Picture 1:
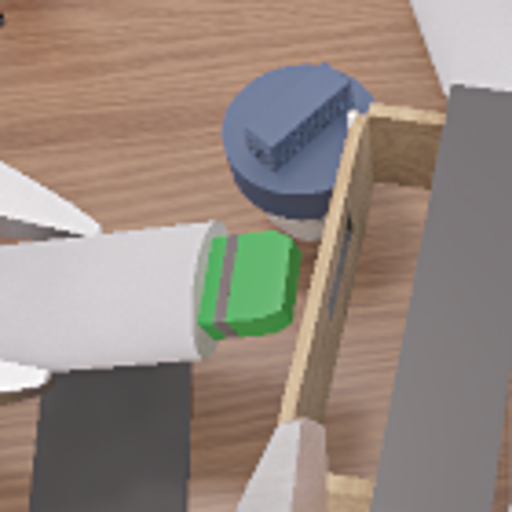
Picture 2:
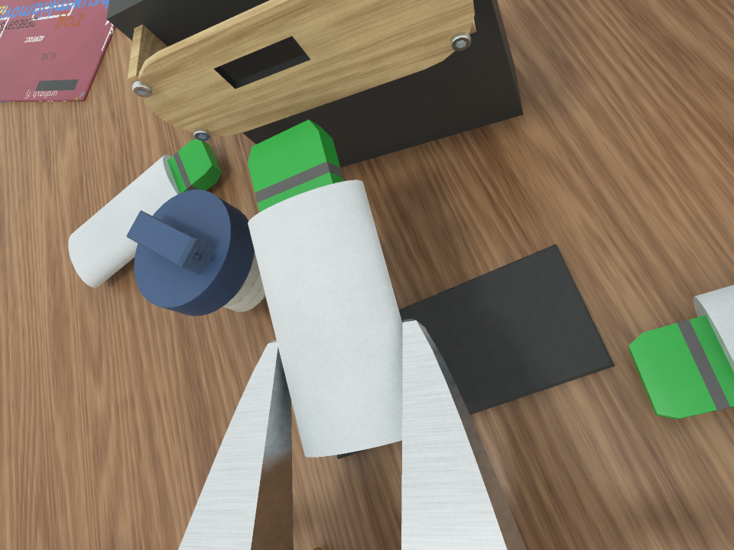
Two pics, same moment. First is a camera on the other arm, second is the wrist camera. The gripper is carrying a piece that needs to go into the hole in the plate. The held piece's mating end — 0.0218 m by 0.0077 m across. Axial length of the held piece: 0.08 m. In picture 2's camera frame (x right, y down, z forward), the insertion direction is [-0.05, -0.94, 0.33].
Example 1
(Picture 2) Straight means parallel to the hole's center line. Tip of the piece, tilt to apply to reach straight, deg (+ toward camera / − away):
-9°

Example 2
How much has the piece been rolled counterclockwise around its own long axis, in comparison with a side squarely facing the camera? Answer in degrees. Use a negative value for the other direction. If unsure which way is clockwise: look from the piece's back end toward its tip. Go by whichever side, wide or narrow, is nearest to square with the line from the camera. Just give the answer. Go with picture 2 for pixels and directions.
27

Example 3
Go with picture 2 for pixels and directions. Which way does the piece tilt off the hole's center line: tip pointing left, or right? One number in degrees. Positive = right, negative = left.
-15

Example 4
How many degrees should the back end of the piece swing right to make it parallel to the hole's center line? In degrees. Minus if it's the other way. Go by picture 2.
-15

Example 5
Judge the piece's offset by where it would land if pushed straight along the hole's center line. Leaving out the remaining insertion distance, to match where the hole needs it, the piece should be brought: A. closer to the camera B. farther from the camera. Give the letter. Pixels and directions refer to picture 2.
A

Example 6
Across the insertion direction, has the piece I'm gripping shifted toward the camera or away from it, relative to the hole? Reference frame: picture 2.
It has shifted away from the camera.
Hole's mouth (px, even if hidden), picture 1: x=329, y=265
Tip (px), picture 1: x=292, y=280
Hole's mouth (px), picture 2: x=261, y=64
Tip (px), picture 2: x=286, y=136
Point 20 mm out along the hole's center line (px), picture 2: x=259, y=135
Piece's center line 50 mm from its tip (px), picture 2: x=334, y=321
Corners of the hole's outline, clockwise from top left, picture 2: x=213, y=68, x=292, y=35, x=310, y=59, x=235, y=89
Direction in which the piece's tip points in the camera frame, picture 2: [-0.26, -0.96, 0.13]
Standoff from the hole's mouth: 10 mm
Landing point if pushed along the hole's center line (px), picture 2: x=286, y=104
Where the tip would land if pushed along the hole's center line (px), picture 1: x=338, y=286

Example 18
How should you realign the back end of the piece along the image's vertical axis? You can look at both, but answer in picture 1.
Tilt it up
